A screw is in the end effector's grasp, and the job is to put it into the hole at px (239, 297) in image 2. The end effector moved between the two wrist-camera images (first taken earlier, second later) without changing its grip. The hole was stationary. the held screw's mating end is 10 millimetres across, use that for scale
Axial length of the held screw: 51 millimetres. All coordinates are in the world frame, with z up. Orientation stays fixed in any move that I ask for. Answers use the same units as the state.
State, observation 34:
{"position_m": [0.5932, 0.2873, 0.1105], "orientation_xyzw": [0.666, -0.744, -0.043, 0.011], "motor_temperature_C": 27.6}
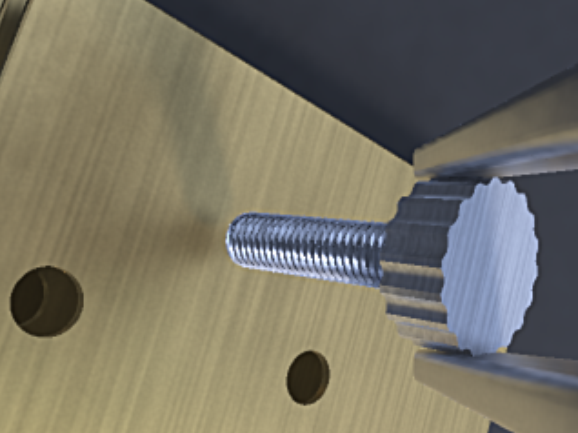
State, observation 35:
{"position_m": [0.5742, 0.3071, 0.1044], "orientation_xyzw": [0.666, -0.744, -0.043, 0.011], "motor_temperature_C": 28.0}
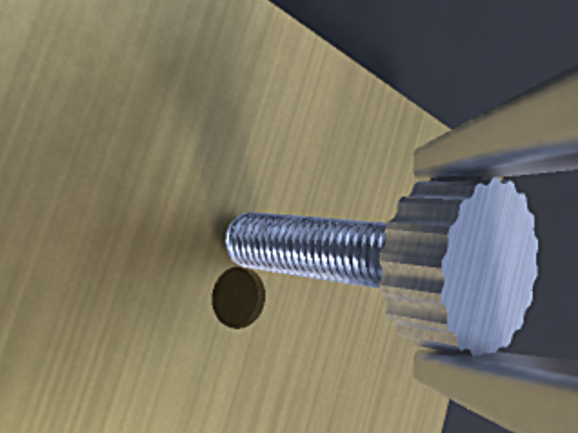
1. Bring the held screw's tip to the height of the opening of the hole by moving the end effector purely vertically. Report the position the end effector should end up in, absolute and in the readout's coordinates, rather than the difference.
[0.5742, 0.3071, 0.1025]
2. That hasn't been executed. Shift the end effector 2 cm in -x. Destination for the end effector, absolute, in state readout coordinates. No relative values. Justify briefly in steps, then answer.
Now at [0.5742, 0.3071, 0.1044]
Move by [-0.0200, 0.0000, 0.0000]
x: 0.5742 - 0.0200 = 0.5542
y: 0.3071 + 0.0000 = 0.3071
z: 0.1044 + 0.0000 = 0.1044
=> [0.5542, 0.3071, 0.1044]
